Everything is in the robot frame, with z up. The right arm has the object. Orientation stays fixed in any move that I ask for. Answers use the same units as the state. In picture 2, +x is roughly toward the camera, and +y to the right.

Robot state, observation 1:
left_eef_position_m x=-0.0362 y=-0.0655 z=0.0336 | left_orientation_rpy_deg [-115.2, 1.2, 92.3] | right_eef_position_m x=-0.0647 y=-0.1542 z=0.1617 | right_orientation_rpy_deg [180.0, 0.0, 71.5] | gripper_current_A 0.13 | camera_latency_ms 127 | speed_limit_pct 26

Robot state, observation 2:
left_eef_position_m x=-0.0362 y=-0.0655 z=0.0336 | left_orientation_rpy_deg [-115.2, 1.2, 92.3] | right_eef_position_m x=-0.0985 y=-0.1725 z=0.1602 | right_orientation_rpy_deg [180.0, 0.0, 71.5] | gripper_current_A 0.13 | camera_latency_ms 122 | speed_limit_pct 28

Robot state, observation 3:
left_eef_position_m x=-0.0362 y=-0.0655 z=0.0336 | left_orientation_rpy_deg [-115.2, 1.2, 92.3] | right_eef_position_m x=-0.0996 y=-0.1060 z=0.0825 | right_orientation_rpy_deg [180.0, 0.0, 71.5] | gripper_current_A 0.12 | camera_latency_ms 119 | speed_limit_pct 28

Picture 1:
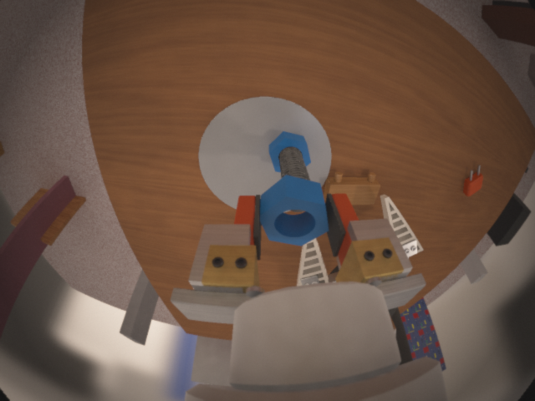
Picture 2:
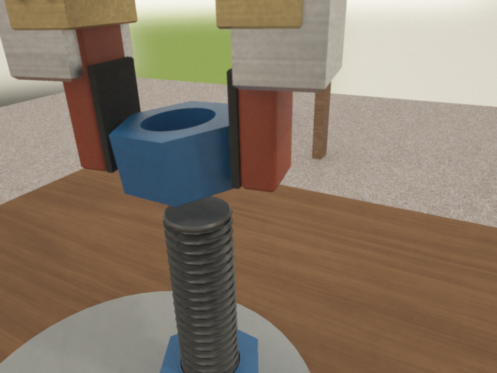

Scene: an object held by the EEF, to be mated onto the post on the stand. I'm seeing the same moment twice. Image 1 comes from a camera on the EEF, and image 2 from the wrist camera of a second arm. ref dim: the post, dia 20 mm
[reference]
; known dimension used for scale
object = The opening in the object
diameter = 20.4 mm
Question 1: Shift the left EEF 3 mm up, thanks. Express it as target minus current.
x=0.0000 y=0.0000 z=0.0030
